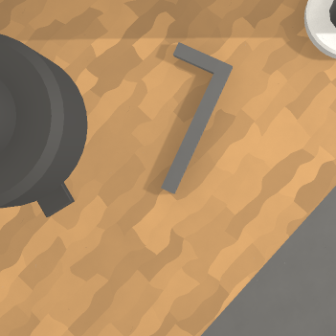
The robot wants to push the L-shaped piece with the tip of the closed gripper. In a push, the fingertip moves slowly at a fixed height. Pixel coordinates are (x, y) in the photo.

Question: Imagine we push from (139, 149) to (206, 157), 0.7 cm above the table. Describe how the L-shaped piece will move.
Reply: It slides, and turns counterclockwise by about 25° (seen from above).
